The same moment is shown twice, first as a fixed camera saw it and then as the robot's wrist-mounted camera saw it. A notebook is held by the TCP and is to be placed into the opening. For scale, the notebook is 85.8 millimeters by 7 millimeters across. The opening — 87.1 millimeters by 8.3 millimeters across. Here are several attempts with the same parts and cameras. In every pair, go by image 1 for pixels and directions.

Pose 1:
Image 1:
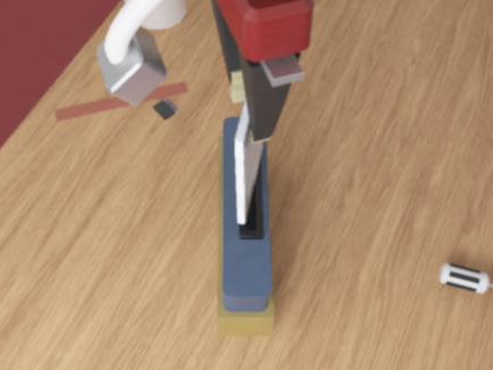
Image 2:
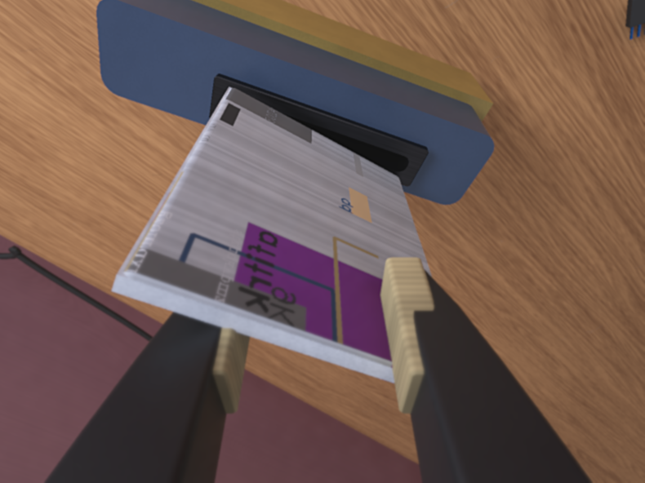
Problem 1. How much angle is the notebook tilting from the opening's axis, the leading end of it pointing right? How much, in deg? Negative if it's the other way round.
3
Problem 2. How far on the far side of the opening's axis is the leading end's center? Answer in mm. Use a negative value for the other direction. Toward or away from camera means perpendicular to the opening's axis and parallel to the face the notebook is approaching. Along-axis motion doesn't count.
1
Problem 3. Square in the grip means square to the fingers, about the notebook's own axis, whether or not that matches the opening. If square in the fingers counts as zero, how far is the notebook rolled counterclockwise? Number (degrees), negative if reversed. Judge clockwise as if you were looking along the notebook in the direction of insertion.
-30
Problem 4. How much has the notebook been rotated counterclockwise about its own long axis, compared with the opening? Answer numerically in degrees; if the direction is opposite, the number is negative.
-12
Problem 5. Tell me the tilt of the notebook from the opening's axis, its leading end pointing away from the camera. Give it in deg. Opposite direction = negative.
-5
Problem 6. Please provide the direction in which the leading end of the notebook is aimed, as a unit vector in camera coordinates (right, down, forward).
[0.00, 0.59, 0.80]

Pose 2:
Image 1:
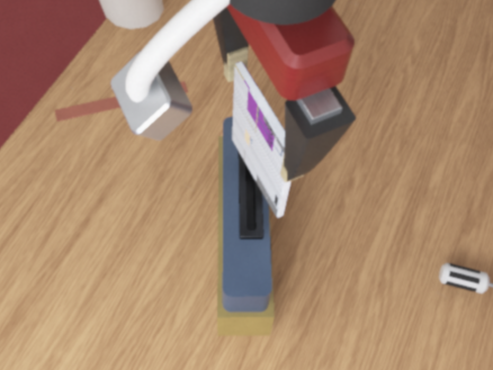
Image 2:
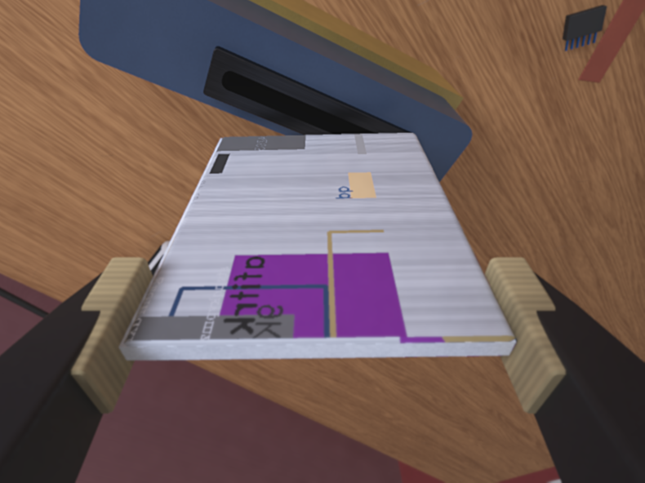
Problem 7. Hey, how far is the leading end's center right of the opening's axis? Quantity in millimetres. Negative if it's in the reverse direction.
5
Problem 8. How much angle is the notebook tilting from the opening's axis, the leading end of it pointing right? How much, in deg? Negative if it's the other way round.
0
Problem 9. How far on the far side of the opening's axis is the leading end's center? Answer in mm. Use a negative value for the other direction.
3
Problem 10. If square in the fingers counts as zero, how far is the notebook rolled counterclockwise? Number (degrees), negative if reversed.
1
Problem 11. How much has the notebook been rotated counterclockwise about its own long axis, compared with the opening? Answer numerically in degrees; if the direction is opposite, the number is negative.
26
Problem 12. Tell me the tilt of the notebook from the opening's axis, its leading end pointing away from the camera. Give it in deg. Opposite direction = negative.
3
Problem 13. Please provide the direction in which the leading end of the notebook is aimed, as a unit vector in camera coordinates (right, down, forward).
[-0.05, 0.46, 0.88]

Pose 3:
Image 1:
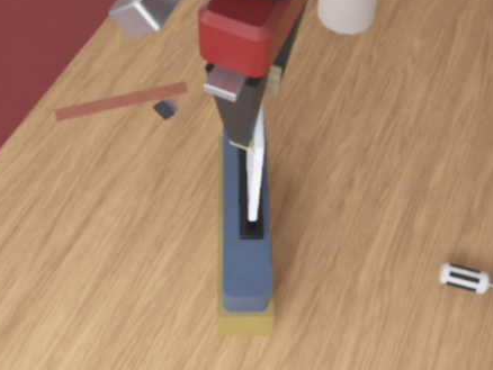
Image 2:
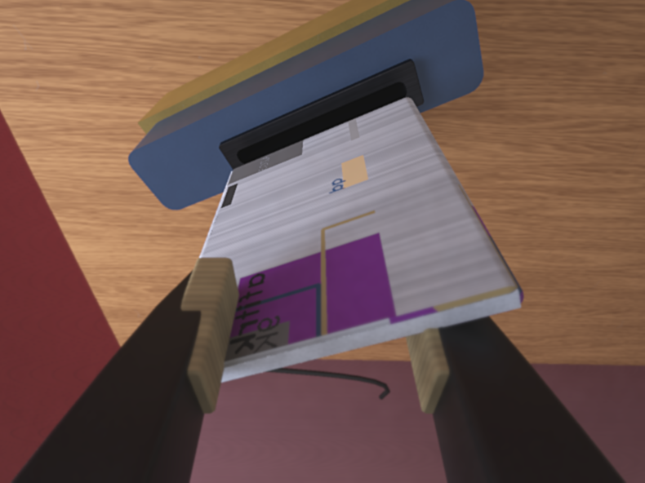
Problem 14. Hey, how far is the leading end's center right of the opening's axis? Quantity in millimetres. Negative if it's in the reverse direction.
0
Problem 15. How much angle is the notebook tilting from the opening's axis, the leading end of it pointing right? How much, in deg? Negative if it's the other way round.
0
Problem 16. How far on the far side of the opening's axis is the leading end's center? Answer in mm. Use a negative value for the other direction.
0
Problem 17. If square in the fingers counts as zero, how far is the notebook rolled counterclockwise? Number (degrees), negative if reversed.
24
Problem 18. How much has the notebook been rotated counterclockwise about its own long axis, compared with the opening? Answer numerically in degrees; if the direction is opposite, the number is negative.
0
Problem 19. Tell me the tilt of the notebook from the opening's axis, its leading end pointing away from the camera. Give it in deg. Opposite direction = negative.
0
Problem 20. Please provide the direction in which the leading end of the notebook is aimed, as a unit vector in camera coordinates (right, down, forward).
[-0.05, 0.52, 0.85]

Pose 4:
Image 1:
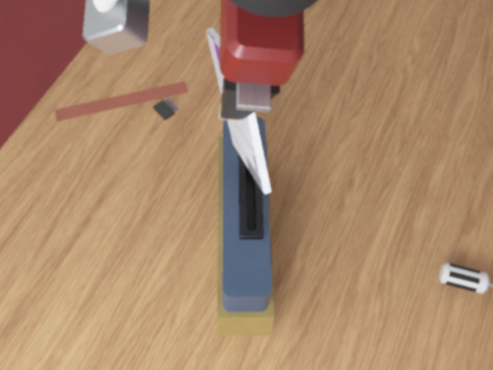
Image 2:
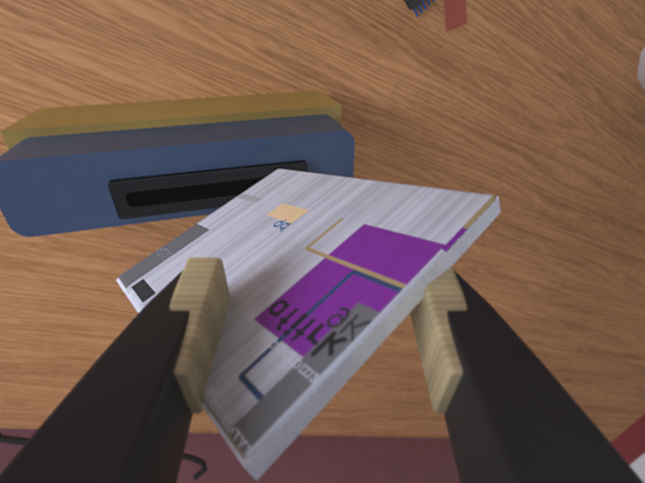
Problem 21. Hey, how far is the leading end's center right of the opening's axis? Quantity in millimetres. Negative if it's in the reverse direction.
-1
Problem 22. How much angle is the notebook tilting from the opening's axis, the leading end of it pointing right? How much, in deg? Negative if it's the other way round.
14
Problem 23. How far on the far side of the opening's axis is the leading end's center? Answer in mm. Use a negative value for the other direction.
-3
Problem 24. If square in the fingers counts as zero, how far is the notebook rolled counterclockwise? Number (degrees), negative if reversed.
27
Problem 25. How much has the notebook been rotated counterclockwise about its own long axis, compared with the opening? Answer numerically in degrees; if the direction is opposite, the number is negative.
19
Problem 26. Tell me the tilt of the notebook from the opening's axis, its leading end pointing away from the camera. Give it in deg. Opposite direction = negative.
-24
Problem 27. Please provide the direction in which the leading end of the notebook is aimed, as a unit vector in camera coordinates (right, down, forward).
[0.18, 0.81, 0.56]
